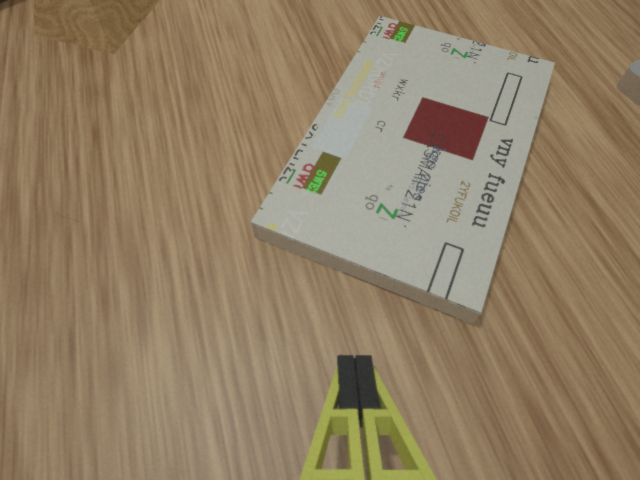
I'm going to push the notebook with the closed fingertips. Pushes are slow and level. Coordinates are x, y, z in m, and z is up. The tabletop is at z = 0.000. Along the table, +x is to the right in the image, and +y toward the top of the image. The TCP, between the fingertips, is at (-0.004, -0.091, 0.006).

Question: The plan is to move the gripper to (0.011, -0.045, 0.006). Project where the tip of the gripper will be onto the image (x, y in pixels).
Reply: (389, 241)

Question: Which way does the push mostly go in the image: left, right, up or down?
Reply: up

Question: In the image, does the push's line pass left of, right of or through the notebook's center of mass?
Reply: Through it

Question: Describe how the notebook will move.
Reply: It slides along with almost no turn.
